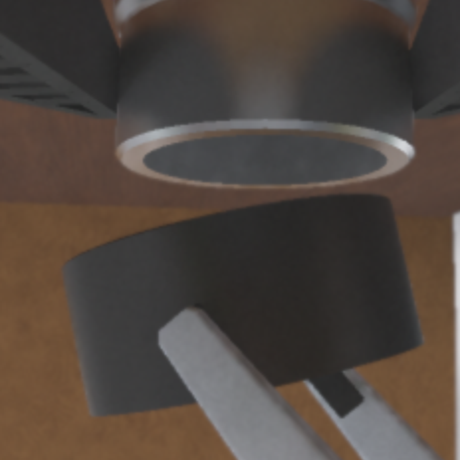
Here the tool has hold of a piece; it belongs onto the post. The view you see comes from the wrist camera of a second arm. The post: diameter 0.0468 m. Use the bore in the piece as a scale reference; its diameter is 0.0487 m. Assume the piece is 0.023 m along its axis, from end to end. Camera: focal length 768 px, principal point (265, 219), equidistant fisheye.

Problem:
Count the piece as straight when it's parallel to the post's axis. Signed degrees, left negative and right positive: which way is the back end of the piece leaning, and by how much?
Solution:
+12°
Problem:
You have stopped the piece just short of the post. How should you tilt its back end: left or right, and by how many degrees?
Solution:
Left, 12°
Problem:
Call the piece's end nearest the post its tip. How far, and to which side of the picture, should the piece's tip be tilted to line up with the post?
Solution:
12° to the right
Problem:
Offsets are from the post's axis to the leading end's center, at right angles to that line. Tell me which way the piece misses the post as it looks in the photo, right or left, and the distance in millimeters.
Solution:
Left, 6.0 millimeters
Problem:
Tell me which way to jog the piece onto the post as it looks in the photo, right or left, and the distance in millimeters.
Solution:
Right, 6.0 millimeters
